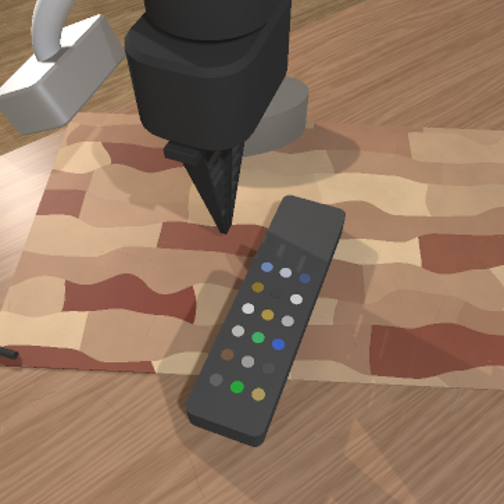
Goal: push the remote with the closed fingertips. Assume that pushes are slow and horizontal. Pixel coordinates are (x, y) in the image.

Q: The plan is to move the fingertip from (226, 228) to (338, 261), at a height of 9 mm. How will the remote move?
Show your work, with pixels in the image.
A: In the image, it goes mostly right.
The center of mass is at (274, 306).
The push's line passes above the center of mass.
Pushing right, above the center of mass, turns it clockwise.
Answer: It slides, and turns clockwise by about 30° (seen from above).
